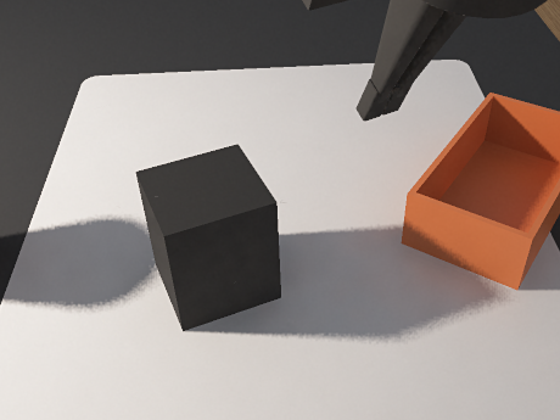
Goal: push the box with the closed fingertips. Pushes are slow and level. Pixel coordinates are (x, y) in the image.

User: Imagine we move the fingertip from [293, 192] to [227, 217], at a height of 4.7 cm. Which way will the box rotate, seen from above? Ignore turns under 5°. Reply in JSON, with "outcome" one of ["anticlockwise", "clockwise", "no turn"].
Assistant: {"outcome": "no turn"}
